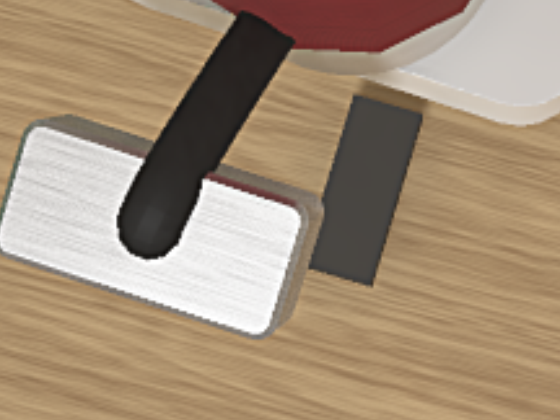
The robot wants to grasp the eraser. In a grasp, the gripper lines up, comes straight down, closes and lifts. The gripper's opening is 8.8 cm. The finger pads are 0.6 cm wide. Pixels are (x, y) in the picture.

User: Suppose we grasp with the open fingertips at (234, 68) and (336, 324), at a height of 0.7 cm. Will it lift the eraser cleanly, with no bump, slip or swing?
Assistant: No
